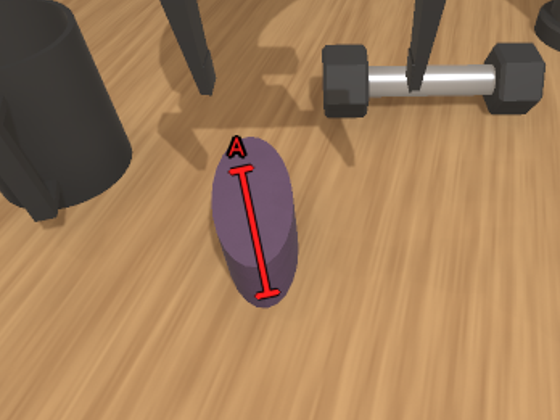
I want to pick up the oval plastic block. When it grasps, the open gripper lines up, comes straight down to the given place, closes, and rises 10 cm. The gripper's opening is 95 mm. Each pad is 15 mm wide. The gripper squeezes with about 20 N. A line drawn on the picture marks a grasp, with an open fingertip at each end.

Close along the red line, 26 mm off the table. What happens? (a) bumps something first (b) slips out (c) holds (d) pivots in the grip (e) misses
a
